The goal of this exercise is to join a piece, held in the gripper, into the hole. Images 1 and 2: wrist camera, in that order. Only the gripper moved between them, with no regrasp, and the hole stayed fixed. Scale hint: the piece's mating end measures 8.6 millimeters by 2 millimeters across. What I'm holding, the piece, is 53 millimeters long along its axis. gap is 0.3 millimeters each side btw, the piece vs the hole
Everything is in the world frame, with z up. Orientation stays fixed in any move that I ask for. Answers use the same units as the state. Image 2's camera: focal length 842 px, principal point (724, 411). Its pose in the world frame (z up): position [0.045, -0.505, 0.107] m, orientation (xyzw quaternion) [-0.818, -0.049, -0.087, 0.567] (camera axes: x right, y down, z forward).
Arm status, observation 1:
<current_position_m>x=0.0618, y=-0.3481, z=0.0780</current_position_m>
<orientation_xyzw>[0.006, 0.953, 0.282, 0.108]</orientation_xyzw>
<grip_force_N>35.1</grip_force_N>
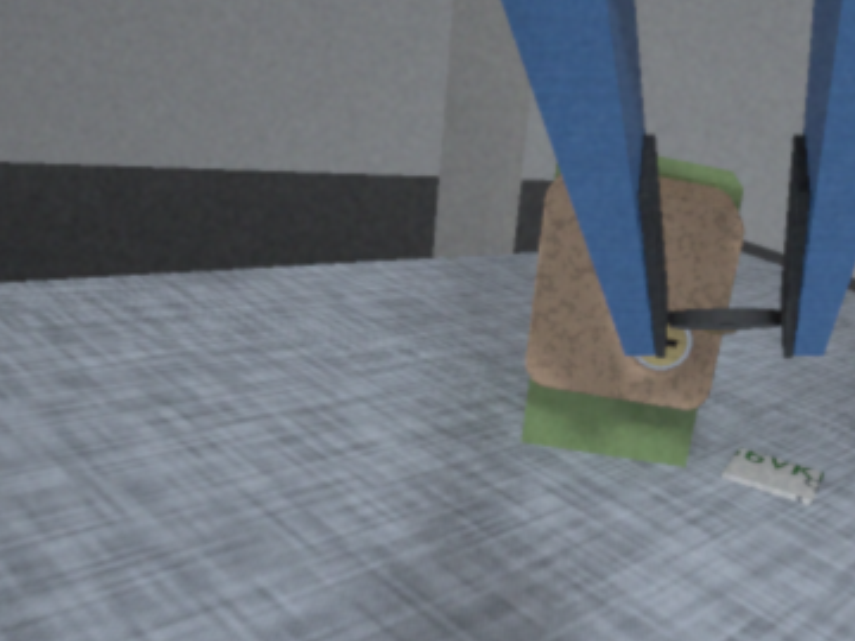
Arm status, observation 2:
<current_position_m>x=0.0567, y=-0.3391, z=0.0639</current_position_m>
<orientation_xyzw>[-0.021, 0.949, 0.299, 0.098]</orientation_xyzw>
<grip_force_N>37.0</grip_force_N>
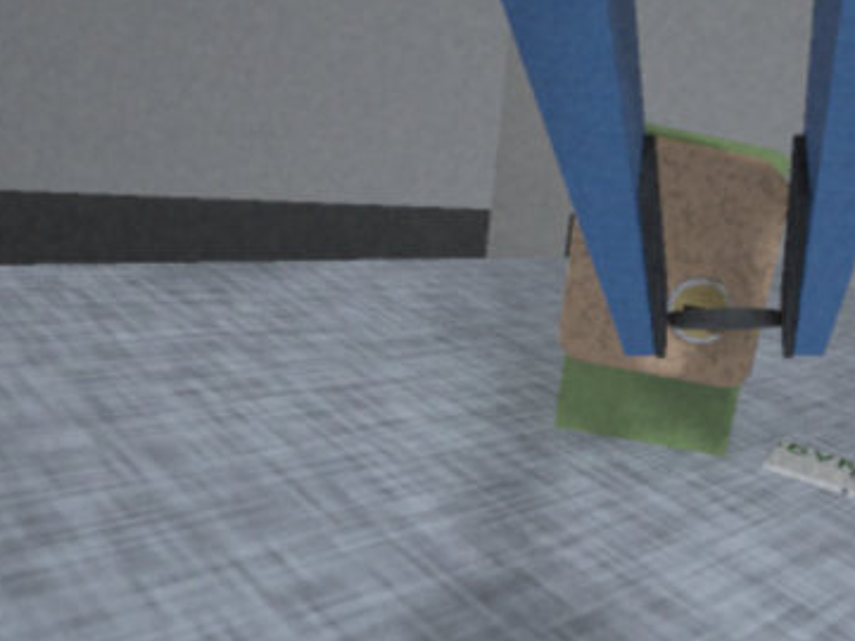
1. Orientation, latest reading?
[-0.021, 0.949, 0.299, 0.098]
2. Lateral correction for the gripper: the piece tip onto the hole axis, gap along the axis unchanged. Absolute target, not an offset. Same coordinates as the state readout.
x=0.0521, y=-0.3391, z=0.0660
